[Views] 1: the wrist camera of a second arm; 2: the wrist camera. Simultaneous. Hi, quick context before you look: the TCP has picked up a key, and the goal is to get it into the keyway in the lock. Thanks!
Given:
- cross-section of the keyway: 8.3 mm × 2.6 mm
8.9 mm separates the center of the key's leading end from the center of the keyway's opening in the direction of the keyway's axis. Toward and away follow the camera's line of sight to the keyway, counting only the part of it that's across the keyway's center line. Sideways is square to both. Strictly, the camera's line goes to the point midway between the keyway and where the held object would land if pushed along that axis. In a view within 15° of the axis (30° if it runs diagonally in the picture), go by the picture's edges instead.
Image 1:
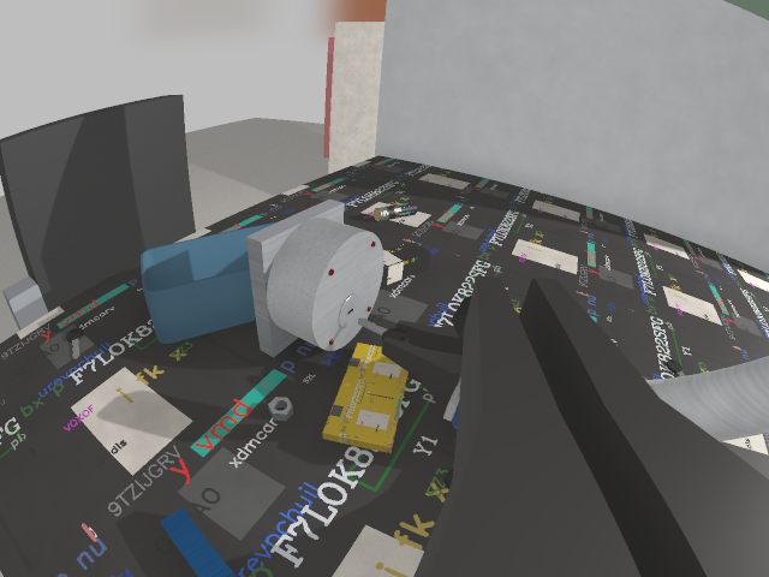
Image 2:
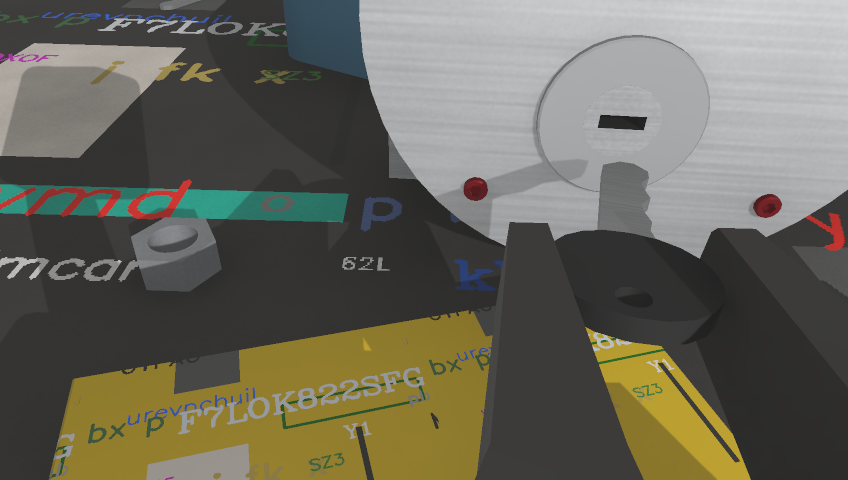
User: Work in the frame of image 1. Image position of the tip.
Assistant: (359, 319)

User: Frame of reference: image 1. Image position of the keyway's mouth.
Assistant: (350, 311)

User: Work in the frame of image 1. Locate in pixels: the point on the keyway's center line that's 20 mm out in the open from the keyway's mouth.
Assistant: (371, 320)

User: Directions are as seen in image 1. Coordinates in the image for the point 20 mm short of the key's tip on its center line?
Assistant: (376, 328)

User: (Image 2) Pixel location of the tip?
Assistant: (625, 168)

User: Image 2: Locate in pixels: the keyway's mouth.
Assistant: (622, 122)

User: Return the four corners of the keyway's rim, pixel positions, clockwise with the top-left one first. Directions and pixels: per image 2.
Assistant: (600, 114), (647, 117), (643, 130), (597, 127)

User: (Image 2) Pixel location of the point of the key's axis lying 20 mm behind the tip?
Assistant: (627, 214)

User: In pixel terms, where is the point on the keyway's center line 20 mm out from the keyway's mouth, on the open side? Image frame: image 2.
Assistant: (648, 178)

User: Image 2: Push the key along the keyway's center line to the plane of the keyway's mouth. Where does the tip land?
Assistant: (615, 144)

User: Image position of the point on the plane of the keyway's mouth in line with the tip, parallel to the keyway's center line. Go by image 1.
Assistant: (350, 315)

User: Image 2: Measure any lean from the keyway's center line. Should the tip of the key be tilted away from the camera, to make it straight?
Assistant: No

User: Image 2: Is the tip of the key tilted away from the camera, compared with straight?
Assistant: Yes

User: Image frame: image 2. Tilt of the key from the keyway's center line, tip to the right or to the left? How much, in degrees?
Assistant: 6° right

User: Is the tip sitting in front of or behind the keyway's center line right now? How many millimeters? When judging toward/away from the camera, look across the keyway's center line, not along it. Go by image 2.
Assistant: 4 mm behind

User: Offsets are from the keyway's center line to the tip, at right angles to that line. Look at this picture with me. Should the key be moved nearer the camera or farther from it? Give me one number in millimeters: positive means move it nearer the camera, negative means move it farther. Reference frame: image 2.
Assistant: +4 mm

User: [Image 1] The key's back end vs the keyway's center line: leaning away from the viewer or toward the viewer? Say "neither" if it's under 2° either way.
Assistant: toward
